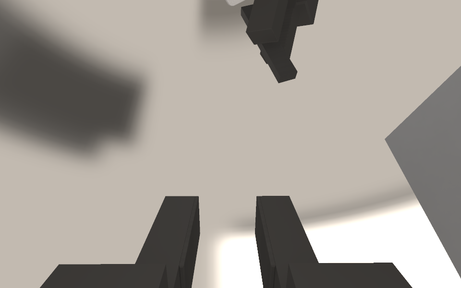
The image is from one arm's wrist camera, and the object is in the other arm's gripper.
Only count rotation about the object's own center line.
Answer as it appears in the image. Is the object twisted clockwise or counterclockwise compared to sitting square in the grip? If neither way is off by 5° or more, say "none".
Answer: clockwise
